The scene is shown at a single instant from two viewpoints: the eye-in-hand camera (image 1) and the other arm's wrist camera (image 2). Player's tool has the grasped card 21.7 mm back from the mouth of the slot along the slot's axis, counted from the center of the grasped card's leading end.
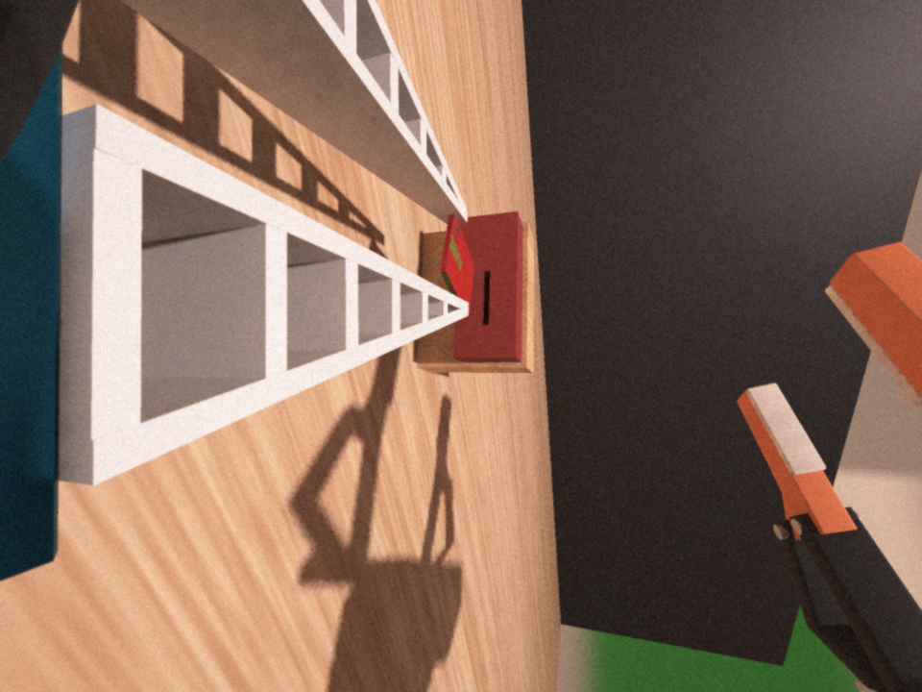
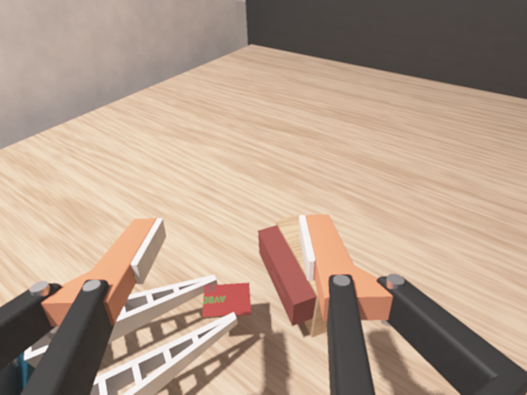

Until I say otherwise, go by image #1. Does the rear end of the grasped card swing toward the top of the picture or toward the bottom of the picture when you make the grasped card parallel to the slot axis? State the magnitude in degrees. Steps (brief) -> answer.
Leading end at (469, 293)
30 mm back along its center line: (449, 244)
If it were straight, that would be at (443, 266)
The difference has a component of 22.2 px toward the top of the picture
At about 2.88 px/mm, that's 22.2 / 2.88 = 7.7 mm
Its rear end leans asin(7.7 / 30) = 15° that way, so its leading end points toward the bottom of the picture
Answer: down, 15°
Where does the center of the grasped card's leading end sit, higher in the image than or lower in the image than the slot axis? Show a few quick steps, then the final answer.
Leading end at (469, 293), slot at (486, 297)
Gap along the axis ≈ 21.7 mm
Pushed straight in, it lands at (482, 307)
Its miss has a component of 9.2 px toward the bottom of the picture
Scale that way ≈ 2.16 px/mm
Offset = 9.2 / 2.16 = 4.3 mm
Answer: lower
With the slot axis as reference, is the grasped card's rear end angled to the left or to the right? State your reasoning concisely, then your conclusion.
Leading end at (469, 293)
30 mm back along its center line: (449, 244)
If it were straight, that would be at (443, 266)
The difference has a component of 4.6 px to the right
At about 2.89 px/mm, that's 4.6 / 2.89 = 1.6 mm
Its rear end leans asin(1.6 / 30) = 3° that way, so its leading end points to the left
Answer: right
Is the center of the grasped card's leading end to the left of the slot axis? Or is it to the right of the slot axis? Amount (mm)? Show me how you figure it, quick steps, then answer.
Leading end at (469, 293), slot at (486, 297)
Gap along the axis ≈ 21.7 mm
Pushed straight in, it lands at (482, 307)
Its miss has a component of 3.4 px to the left
Scale that way ≈ 2.18 px/mm
Offset = 3.4 / 2.18 = 1.6 mm
Answer: left, 1.6 mm
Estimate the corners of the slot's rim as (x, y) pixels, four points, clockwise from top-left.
(483, 271), (490, 270), (488, 325), (481, 325)
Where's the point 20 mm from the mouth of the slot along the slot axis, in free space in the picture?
(474, 283)
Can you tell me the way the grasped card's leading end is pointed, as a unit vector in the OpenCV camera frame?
[0.24, 0.42, 0.88]
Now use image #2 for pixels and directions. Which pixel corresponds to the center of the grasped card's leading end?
(250, 298)
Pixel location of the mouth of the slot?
(277, 282)
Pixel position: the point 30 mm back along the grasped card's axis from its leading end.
(206, 301)
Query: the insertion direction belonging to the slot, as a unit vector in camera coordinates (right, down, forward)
[0.94, -0.25, 0.24]
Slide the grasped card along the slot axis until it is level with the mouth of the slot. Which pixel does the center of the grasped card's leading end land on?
(279, 288)
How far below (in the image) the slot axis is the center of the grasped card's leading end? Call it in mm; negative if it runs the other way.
4.4
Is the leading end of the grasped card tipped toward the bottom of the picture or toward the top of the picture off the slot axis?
down
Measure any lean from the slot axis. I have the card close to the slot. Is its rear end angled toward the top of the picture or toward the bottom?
Top
